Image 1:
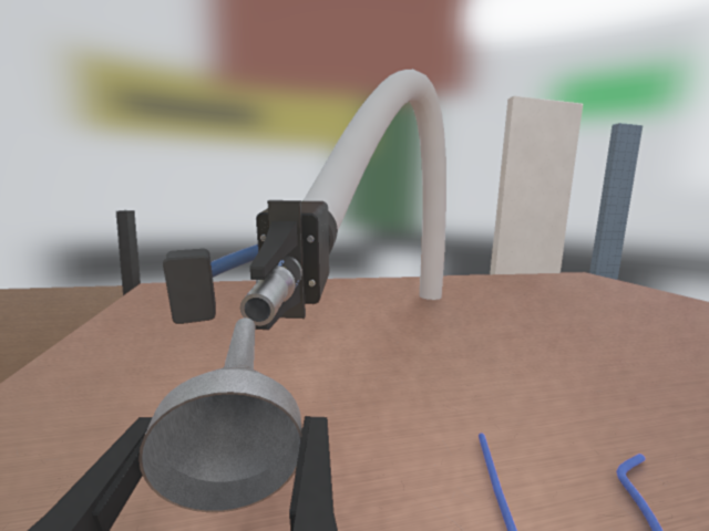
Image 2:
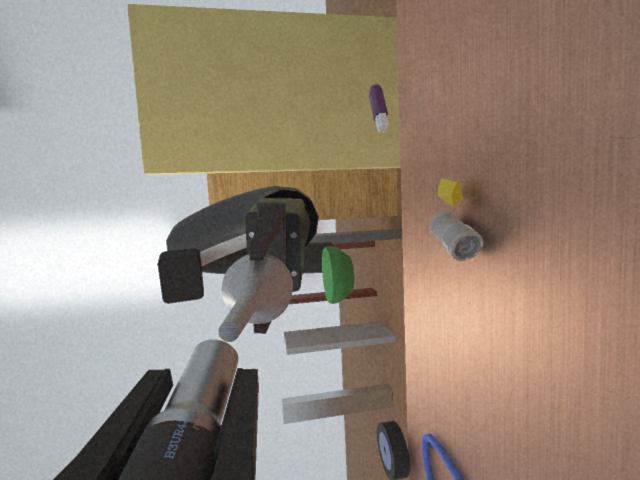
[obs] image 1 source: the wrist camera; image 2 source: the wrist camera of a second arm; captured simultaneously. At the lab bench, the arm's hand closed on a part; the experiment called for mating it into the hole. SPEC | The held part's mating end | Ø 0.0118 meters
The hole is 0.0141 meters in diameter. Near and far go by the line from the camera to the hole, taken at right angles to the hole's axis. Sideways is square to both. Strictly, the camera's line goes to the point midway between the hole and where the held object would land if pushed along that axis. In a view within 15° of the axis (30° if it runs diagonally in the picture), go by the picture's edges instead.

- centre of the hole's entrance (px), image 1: [257, 309]
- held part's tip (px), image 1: [245, 326]
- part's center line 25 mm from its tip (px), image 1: [240, 355]
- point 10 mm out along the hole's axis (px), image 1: [251, 318]
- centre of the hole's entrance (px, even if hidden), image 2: [215, 358]
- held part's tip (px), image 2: [229, 331]
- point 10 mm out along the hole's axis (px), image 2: [221, 341]
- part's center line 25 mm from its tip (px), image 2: [242, 312]
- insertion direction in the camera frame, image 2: [0.03, 0.38, -0.93]
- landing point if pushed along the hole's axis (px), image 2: [220, 354]
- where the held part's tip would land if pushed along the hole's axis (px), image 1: [254, 313]
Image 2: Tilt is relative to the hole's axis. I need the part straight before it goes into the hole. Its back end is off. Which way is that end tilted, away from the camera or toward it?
Away from the camera.
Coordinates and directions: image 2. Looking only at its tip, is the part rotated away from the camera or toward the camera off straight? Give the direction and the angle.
Toward the camera, 13.5°
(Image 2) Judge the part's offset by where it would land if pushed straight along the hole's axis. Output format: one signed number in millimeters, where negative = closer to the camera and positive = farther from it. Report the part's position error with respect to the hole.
-2.4
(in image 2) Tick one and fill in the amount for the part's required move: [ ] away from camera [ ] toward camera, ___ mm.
Away from camera, 2.4 mm
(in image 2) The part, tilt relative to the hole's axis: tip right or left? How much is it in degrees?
6.6° left
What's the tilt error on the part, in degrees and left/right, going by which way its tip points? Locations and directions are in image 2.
6.6° left
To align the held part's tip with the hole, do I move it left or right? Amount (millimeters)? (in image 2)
1.5 mm left
